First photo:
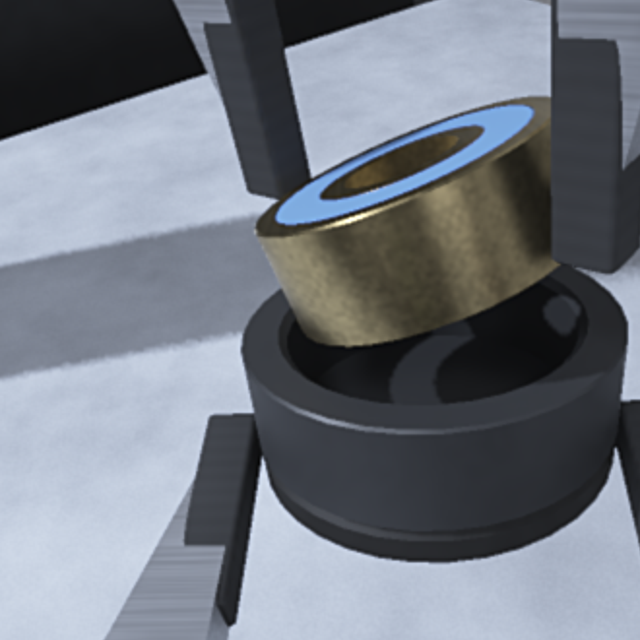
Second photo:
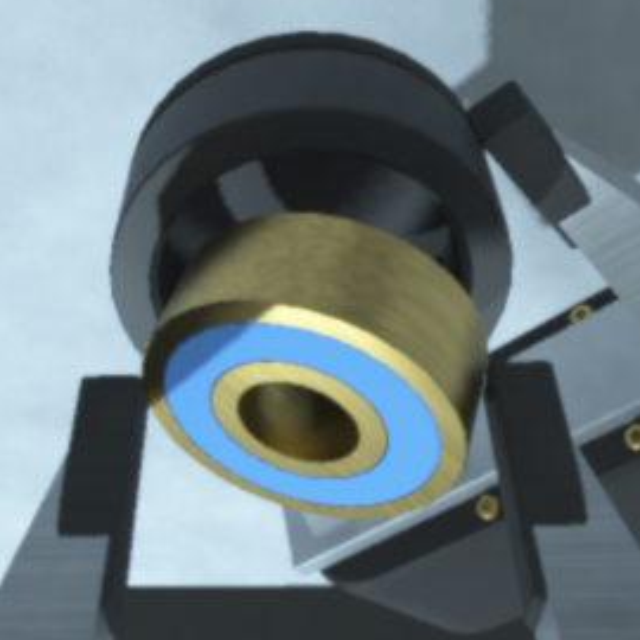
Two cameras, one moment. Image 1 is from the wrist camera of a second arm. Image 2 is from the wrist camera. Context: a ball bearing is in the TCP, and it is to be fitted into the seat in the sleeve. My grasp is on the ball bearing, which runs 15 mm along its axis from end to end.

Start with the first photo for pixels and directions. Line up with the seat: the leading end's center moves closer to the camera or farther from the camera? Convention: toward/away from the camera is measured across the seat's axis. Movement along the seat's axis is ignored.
farther

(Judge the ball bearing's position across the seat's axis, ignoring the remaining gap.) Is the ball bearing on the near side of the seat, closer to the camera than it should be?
Yes

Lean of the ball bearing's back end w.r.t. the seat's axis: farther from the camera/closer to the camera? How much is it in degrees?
farther, 5.2°

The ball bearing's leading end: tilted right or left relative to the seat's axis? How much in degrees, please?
right, 17.6°

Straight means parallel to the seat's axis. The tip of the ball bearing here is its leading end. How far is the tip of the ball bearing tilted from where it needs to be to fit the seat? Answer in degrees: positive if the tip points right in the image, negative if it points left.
+17.6°

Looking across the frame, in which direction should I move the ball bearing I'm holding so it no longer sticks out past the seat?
To the left.

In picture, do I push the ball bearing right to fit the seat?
No
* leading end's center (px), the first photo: x=439, y=265
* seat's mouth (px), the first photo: x=430, y=318
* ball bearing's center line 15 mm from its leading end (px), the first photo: x=400, y=162
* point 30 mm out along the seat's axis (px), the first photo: x=420, y=107
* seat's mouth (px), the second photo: x=309, y=292
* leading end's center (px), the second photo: x=328, y=336
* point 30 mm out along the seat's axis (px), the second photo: x=314, y=449
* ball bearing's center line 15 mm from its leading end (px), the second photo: x=297, y=422
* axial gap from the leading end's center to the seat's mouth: 9.2 mm
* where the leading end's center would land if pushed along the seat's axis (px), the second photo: x=326, y=294
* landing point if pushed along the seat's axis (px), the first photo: x=441, y=323

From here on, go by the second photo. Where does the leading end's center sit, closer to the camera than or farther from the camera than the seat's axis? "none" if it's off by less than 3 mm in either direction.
none
